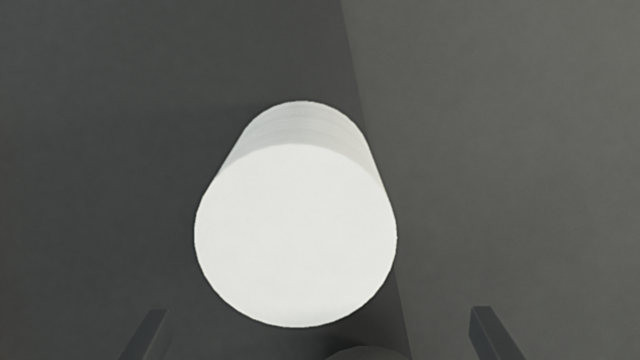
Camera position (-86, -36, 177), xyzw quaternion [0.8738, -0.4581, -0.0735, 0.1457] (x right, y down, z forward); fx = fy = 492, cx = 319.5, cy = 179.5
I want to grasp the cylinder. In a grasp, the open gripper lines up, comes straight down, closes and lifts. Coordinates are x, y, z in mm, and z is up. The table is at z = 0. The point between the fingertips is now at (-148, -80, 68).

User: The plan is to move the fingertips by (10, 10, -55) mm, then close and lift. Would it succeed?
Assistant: Yes

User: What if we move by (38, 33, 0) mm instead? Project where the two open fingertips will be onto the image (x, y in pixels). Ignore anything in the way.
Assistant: (125, 138) and (467, 134)

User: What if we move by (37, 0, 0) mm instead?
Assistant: (246, 216) and (569, 213)

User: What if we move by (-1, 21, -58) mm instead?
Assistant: (163, 202) and (376, 200)
